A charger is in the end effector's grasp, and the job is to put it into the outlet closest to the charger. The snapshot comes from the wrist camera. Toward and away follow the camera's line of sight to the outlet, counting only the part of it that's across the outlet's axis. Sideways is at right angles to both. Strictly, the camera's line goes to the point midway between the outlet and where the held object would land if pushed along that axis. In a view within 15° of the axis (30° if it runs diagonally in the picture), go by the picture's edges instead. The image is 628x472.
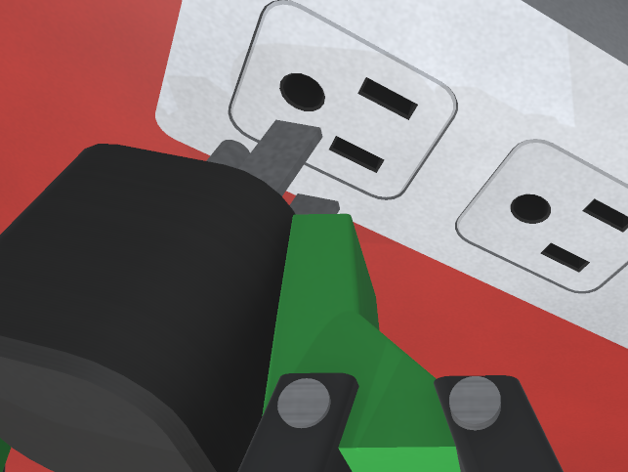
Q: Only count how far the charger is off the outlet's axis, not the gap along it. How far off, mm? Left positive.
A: 5 mm
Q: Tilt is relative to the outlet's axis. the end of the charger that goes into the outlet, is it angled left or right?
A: right
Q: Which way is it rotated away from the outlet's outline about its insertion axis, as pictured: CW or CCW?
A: CCW
